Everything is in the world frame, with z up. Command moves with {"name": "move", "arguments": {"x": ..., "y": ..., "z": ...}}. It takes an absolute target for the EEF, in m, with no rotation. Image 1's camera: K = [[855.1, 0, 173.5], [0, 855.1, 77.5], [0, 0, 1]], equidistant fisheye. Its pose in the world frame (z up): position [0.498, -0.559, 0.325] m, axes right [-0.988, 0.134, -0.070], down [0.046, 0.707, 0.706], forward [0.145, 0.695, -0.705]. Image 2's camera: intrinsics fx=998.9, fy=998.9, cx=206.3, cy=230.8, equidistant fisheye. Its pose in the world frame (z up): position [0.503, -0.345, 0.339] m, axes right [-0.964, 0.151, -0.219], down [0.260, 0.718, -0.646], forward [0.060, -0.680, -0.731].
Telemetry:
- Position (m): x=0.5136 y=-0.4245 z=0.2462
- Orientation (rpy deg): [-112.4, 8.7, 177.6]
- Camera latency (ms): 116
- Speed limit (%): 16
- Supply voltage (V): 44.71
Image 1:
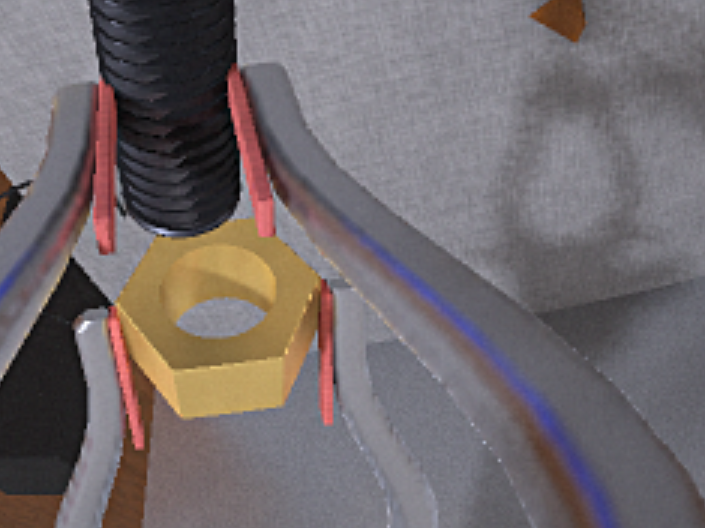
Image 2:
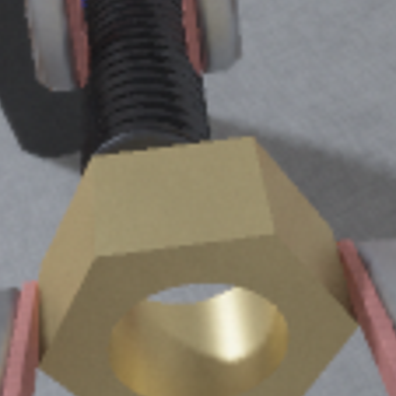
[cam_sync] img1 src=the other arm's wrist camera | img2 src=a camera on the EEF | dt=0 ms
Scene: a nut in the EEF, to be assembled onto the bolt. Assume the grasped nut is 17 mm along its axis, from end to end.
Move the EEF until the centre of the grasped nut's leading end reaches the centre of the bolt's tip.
{"name": "move", "arguments": {"x": 0.5179, "y": -0.4436, "z": 0.2394}}
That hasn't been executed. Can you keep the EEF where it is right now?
{"name": "move", "arguments": {"x": 0.5136, "y": -0.4245, "z": 0.2462}}
